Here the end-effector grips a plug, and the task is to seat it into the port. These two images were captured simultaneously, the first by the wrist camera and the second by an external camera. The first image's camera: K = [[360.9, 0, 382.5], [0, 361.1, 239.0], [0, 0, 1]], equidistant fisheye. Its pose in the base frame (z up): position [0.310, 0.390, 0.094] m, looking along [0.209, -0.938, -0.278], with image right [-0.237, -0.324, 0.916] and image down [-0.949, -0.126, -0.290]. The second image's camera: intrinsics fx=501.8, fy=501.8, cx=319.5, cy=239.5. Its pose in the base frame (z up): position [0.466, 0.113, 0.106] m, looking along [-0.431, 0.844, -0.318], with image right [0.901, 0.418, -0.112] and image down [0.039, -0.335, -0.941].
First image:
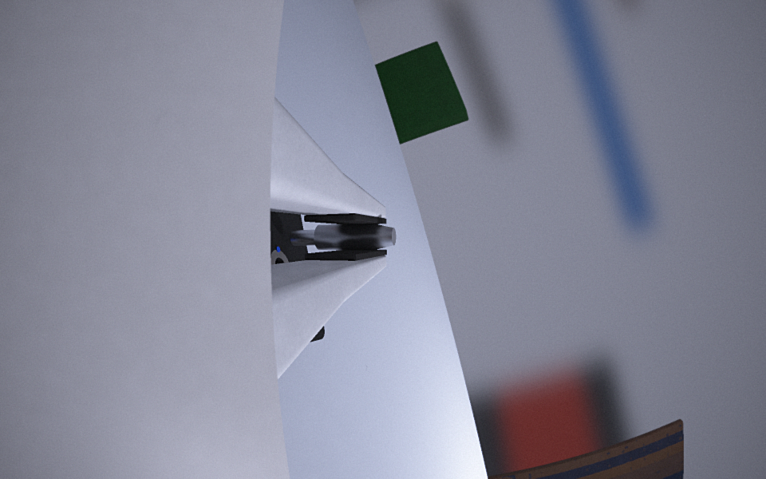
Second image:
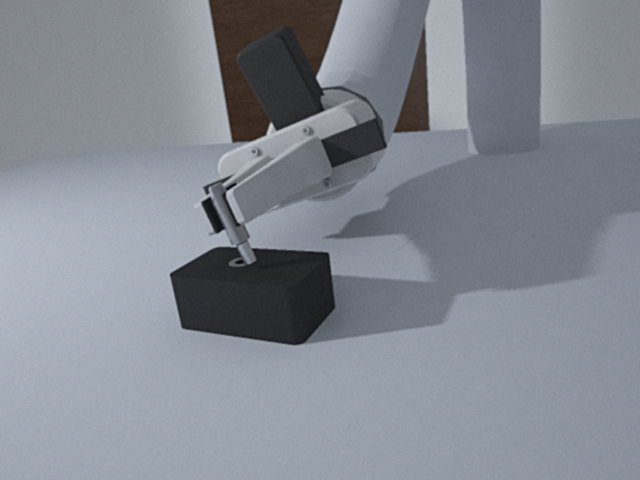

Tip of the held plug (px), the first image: x=292, y=237
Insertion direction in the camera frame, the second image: [0.11, 0.94, 0.32]
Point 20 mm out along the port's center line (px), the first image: x=331, y=249
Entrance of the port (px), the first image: x=280, y=266
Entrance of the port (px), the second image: x=241, y=261

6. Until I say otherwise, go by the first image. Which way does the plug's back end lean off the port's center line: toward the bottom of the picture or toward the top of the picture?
Down
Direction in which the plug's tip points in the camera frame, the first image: [-0.96, 0.01, 0.27]
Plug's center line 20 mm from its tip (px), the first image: x=343, y=237
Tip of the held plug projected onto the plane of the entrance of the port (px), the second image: x=252, y=268
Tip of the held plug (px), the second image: x=251, y=263
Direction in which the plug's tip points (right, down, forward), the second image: [0.38, 0.90, 0.23]
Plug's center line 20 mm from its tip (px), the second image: x=232, y=222

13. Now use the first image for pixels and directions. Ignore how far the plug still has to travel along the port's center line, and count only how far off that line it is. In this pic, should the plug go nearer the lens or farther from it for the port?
Nearer

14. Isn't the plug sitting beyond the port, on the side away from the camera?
Yes
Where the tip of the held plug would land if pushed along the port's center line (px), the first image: x=286, y=239
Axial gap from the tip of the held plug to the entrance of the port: 2.6 mm
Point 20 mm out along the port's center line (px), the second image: x=234, y=220

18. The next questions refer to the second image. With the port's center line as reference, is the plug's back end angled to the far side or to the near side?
Far side

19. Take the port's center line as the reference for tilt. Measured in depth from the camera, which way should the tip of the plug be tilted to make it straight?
Away from the camera
